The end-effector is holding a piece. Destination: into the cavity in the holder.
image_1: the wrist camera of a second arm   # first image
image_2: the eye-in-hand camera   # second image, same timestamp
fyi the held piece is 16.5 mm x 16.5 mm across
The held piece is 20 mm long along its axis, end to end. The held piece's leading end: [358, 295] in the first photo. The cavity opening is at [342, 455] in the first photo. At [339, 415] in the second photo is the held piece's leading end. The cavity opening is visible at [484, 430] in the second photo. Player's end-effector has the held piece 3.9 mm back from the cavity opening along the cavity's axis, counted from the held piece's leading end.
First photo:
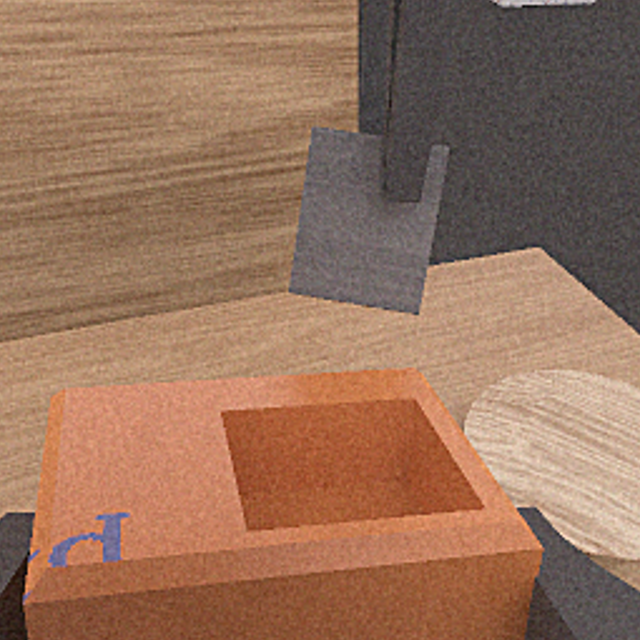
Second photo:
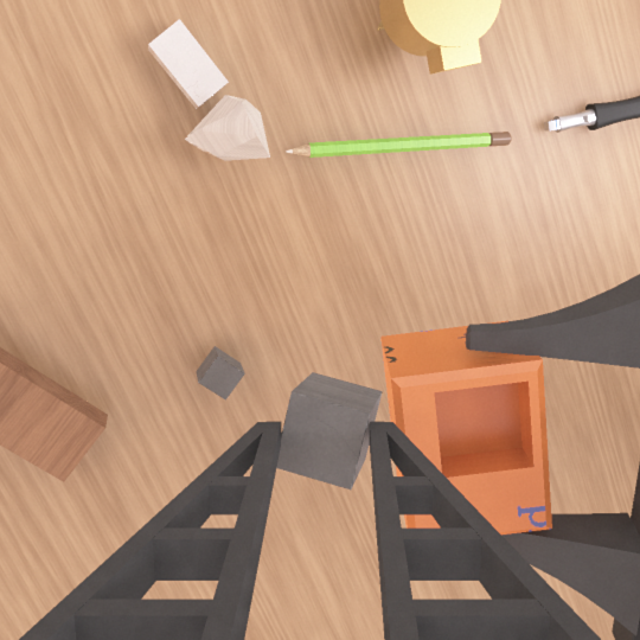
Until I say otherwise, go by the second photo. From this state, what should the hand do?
Swing the piece's back end 9 deg right and 10 deg away from the camera, pivoting on its leading end. Roll it 20 deg counterclockwise, as seen from its back end. Shift the piece 32 mm right and 15 mm away from the camera. Then push it straight in.
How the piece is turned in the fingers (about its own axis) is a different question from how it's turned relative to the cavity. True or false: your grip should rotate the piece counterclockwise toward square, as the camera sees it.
True
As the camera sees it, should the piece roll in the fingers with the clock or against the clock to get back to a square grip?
against the clock
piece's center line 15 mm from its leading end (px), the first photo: [377, 181]
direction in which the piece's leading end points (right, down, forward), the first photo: [-0.15, 0.95, 0.26]
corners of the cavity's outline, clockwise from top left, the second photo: [434, 392], [528, 381], [533, 467], [442, 478]
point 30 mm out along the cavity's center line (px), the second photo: [515, 491]
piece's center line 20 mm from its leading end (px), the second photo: [321, 440]
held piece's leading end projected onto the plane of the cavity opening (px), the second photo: [339, 409]
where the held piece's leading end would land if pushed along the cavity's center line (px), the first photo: [356, 321]
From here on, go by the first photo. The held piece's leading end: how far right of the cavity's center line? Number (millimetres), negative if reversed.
1
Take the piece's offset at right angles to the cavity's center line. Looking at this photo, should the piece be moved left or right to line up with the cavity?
It should be moved left.
